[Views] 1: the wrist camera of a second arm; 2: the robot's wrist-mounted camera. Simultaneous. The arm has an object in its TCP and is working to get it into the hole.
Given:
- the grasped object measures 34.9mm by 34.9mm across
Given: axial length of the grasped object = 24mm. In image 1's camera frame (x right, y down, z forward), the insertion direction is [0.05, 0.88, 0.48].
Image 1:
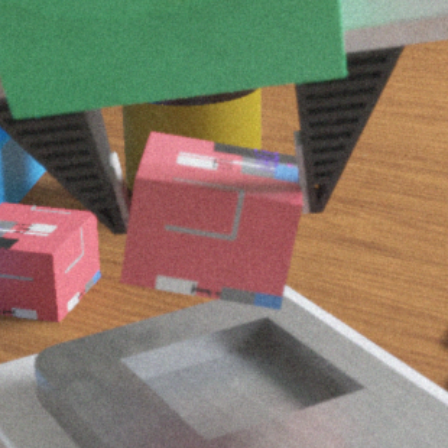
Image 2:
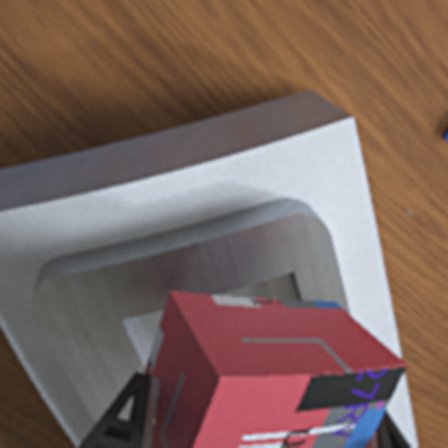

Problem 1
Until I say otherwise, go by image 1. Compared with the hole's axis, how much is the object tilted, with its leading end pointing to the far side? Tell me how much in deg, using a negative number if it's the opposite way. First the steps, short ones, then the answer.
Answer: If it were straight, the object would be seen about 65° from end-on
It's seen about 68° from end-on
Its rear end leans 68 - 65 = 3° to the far side, so its leading end points to the near side
Final answer: -3
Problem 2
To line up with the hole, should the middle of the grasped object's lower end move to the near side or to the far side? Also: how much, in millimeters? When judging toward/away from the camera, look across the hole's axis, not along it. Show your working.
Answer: Image 1: leading end at (204, 266), hole at (239, 373)
Image 2: leading end at (232, 368), hole at (232, 359)
Let g be the gap along the axis, d the offset away from image 1's camera, and s the offset to the right in image 1
s ≈ -7.7 mm
In image 1 it looks 24.3 mm out along the axis: 0.87 g + 0.5 d + 0.01 s = 24.3
In image 2 it looks 1.9 mm out along the axis: 0.67 g - 0.66 d + 0.34 s = 1.9
Solving: g = 20.2 mm, d = 13.6 mm
Final answer: near side, 13.6 mm
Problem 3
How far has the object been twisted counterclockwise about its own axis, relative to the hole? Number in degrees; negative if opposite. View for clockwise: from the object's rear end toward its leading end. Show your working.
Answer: Across its leading end, its midline runs from (128, 254) to (279, 279)
Matched to the hole, that would run from (136, 271) to (267, 262)
So it's rolled about 33° clockwise
Final answer: -33
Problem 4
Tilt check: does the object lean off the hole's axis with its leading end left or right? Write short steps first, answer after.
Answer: Leading end at (204, 266)
20 mm back along its center line: (218, 183)
If it were straight, that would be at (202, 184)
The difference has a component of 16.6 px right
At about 4.56 px/mm, that's 16.6 / 4.56 = 3.6 mm
Its rear end leans asin(3.6 / 20) = 10° that way, so its leading end points left
Final answer: left
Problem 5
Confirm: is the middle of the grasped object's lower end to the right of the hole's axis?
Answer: no
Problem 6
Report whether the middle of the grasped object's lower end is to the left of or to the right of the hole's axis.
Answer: left
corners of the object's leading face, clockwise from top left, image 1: (136, 228), (279, 252), (280, 310), (119, 283)
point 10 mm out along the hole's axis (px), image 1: (239, 334)
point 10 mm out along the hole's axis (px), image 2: (240, 385)
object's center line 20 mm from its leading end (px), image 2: (277, 435)
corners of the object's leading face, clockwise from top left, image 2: (169, 290), (334, 300), (281, 424), (125, 427)
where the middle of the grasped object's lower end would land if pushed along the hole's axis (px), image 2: (214, 312)
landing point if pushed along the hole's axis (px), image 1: (205, 344)
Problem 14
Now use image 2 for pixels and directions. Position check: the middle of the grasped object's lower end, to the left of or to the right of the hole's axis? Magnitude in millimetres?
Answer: left, 0.6 mm
